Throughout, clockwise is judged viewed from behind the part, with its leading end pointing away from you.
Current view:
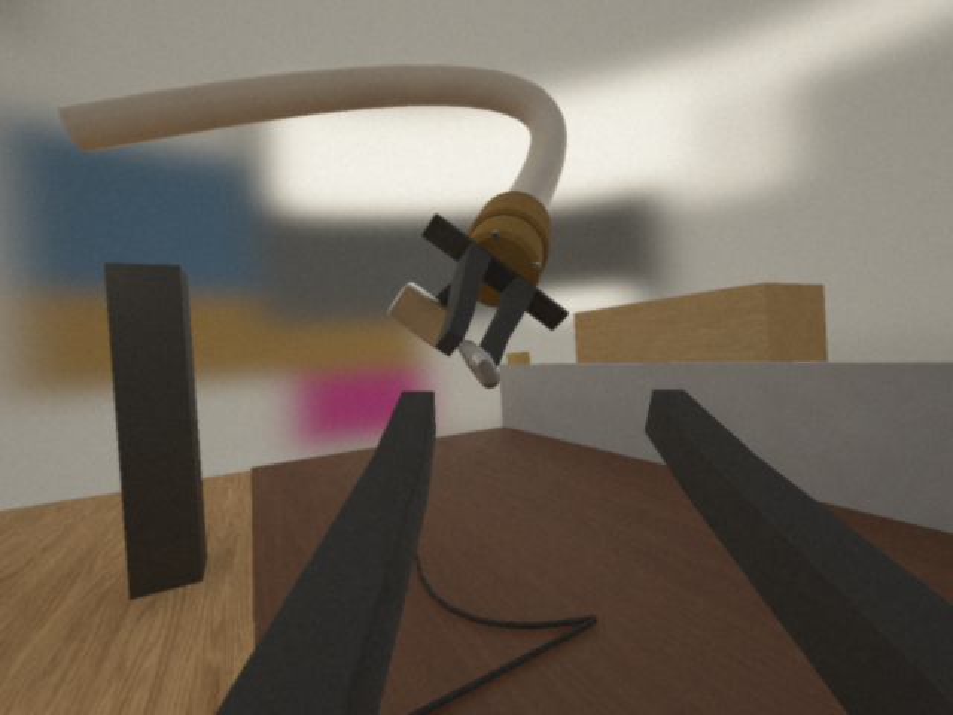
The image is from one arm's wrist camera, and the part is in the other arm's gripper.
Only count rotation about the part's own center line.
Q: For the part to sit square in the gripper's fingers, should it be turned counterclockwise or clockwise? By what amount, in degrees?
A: Clockwise, 29 deg
